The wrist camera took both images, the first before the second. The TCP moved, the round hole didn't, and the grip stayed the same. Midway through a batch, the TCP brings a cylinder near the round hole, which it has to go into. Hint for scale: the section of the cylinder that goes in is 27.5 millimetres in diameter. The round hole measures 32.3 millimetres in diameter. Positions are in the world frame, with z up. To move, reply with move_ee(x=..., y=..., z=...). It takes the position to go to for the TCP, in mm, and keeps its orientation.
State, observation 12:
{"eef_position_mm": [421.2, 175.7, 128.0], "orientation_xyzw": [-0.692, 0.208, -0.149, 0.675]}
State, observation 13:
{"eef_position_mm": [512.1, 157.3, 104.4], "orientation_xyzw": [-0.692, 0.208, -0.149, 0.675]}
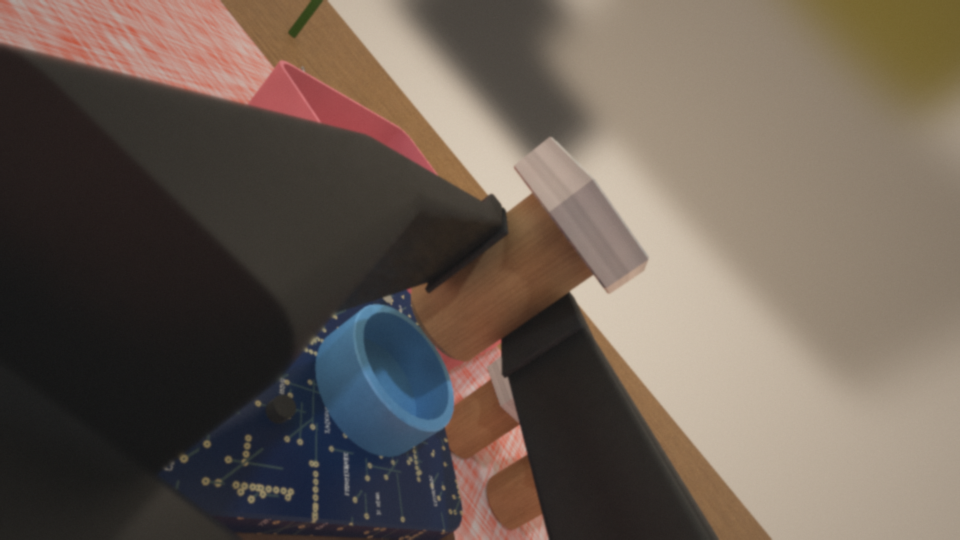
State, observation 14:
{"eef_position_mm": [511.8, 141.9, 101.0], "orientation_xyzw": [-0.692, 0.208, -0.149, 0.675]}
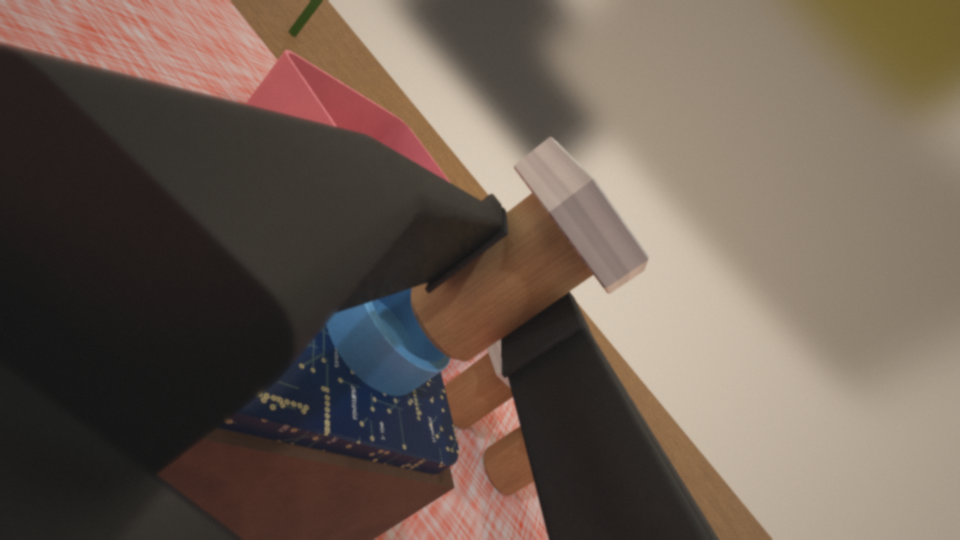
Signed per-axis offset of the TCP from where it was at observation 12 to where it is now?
[90.6, -33.8, -27.0]
